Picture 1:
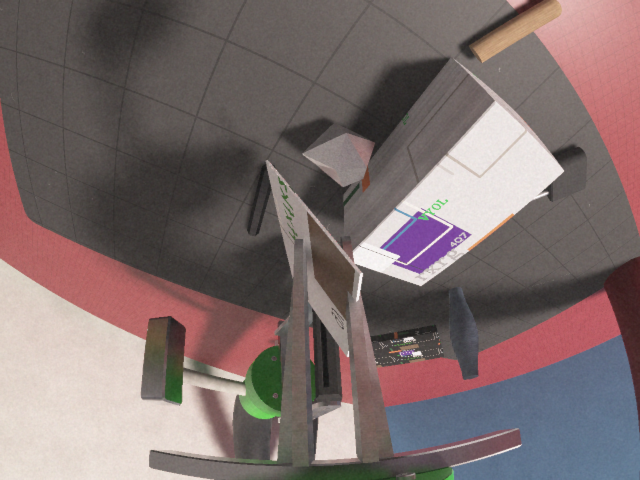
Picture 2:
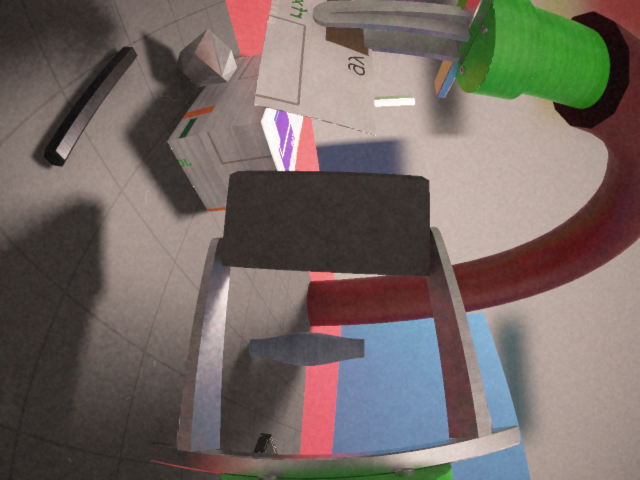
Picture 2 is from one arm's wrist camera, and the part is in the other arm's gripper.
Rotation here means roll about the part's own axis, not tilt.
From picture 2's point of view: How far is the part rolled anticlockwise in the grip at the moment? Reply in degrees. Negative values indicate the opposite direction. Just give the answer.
-30
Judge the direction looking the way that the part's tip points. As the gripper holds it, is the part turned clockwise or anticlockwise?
anticlockwise
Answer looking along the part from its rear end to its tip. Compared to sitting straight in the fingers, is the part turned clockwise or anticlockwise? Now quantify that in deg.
30 degrees anticlockwise
